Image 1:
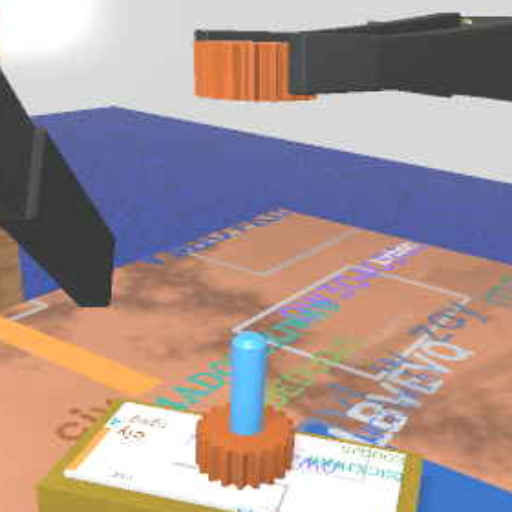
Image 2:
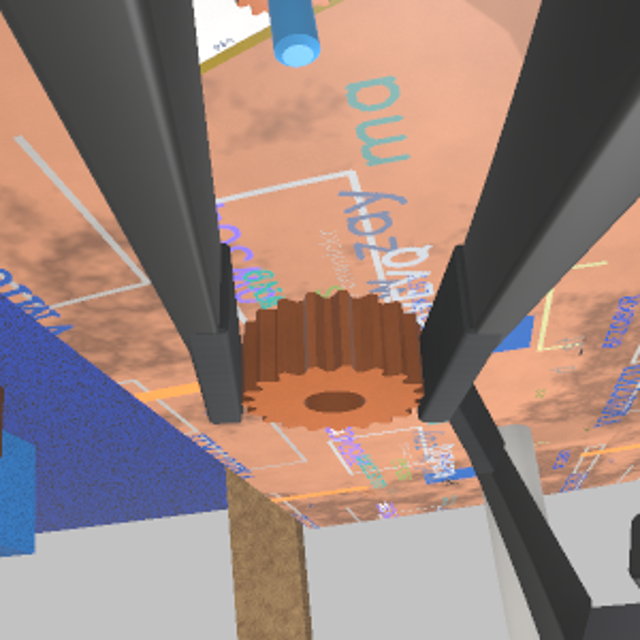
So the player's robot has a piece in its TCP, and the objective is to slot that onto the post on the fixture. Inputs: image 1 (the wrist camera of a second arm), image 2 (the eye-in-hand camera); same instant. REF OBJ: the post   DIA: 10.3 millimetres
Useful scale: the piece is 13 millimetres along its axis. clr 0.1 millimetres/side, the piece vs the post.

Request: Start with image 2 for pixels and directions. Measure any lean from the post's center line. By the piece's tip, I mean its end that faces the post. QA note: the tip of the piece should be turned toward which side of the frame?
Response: Left

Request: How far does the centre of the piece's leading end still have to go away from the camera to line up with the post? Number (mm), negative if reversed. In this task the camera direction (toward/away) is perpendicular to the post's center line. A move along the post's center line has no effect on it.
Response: -1.0

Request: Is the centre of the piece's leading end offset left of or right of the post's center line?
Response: left

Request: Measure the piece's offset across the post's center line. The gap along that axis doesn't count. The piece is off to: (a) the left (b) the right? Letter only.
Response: a

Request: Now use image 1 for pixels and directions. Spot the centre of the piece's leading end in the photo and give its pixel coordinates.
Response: (256, 96)

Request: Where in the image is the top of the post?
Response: (250, 336)

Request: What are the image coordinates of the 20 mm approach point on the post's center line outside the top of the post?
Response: (253, 272)

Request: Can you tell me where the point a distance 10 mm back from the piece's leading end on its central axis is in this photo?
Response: (256, 54)

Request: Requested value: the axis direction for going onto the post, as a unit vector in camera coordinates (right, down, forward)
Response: [-0.08, 0.90, 0.42]

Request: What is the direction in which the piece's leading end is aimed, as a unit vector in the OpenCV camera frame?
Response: [-0.03, 0.93, 0.38]

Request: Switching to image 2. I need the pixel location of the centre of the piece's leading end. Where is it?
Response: (331, 333)

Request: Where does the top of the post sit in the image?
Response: (298, 55)

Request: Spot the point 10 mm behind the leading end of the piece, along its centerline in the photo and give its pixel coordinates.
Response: (334, 387)

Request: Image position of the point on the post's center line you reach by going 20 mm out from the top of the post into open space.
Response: (307, 121)

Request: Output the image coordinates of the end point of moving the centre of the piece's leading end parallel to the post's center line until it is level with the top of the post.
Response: (295, 59)

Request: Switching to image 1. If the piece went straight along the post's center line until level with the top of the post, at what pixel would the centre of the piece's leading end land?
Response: (246, 336)

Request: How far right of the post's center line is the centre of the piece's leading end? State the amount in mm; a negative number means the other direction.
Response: -1.2

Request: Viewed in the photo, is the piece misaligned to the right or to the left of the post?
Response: Left
